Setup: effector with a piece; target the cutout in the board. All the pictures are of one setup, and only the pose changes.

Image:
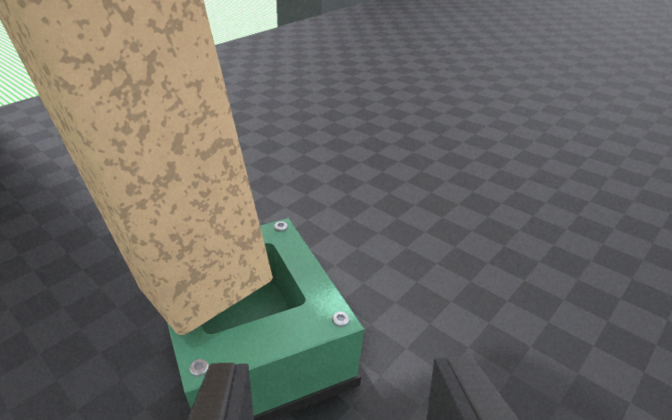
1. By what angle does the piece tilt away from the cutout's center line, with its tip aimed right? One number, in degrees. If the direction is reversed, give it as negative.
+7

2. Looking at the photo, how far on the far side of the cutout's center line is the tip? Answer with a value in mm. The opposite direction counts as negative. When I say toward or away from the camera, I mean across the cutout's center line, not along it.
-2.0

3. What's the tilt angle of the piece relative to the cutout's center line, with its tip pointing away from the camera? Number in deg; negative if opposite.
-6

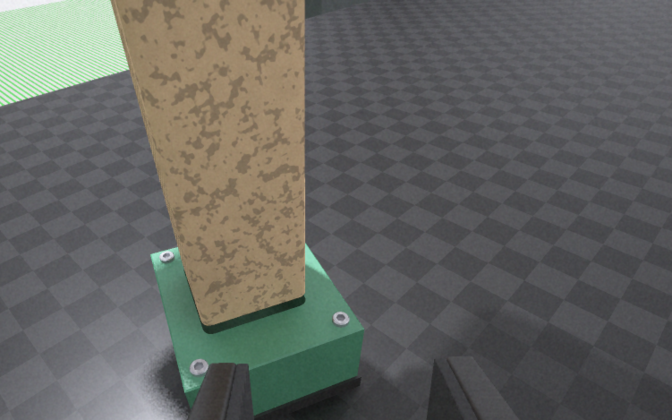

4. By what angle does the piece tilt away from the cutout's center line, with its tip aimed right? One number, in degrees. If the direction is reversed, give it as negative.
0

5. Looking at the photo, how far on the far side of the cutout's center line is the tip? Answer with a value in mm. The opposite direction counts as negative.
0.0

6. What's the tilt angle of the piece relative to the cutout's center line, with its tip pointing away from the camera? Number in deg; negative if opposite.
0

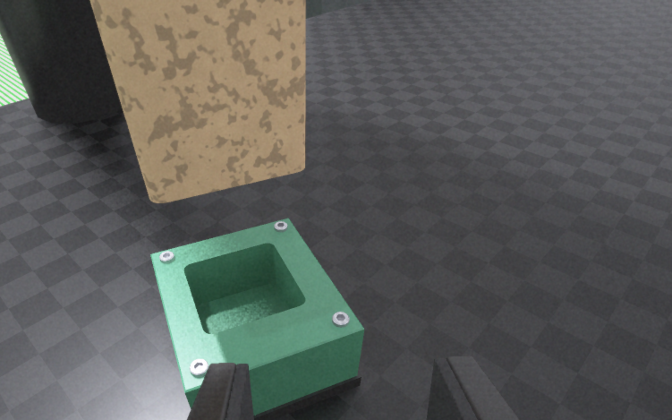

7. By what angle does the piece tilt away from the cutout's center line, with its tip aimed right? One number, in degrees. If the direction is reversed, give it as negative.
0

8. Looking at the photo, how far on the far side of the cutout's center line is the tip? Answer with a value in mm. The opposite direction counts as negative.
-9.9

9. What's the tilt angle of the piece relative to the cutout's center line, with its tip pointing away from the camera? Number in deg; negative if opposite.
0

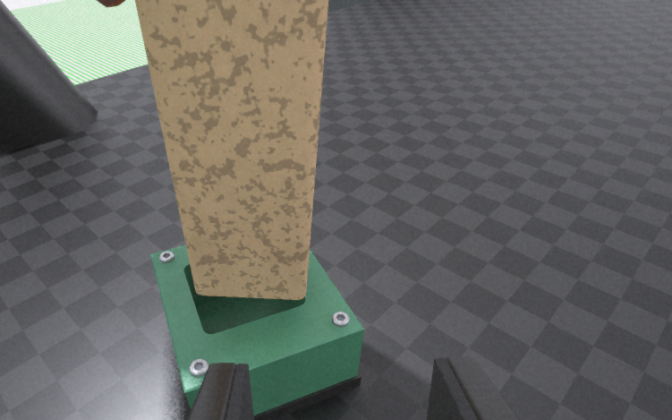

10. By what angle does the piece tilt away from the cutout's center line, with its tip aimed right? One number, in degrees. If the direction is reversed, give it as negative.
-2

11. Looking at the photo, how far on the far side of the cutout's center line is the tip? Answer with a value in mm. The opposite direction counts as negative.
+1.3

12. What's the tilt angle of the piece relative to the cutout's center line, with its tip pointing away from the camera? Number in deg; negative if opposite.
+3

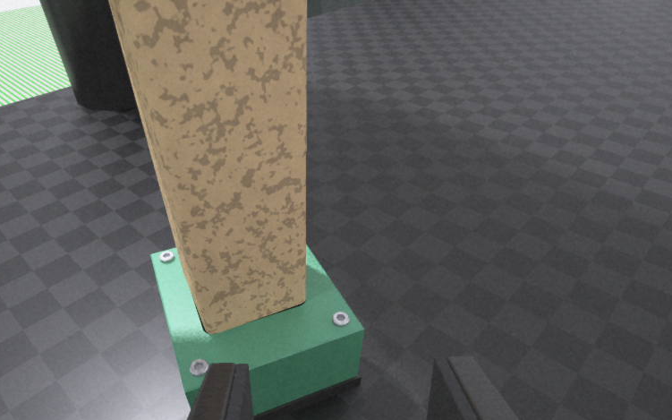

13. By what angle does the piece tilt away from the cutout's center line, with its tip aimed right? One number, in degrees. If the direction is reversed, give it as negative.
0

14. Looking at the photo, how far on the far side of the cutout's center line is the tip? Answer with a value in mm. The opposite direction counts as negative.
-0.1

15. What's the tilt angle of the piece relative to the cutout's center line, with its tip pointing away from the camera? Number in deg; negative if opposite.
0

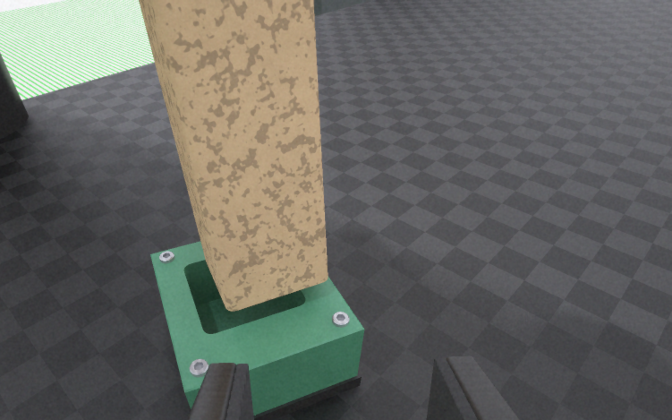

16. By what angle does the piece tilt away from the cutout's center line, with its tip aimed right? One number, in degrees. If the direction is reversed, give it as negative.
+3

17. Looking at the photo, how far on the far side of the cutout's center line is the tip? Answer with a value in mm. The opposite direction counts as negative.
+1.7

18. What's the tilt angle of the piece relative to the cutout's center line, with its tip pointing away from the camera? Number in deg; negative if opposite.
-8

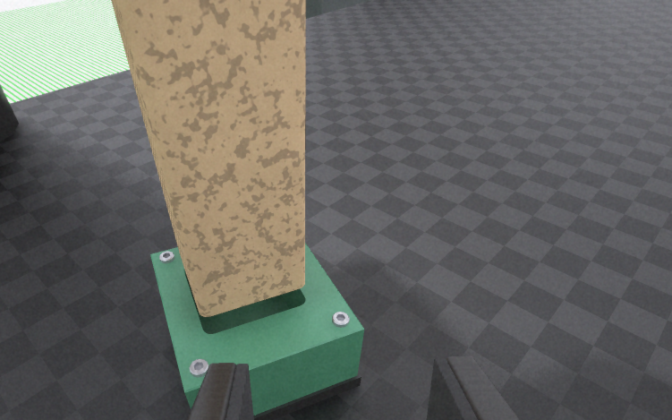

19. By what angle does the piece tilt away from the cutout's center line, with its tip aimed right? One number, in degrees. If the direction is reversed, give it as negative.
0

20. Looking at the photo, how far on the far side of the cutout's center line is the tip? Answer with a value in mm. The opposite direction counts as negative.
0.0

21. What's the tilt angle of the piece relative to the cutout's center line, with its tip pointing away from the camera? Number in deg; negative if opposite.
0

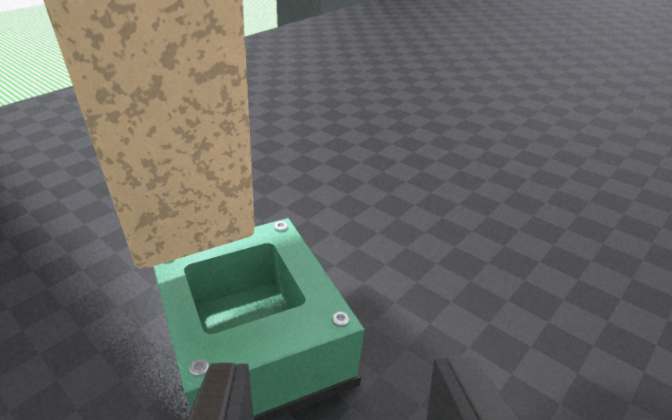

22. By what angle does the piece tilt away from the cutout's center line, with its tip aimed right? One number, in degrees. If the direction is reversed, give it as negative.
-2

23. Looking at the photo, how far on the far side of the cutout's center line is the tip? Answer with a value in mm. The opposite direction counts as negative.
+4.2

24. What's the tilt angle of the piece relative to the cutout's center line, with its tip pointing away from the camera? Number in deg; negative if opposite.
+3
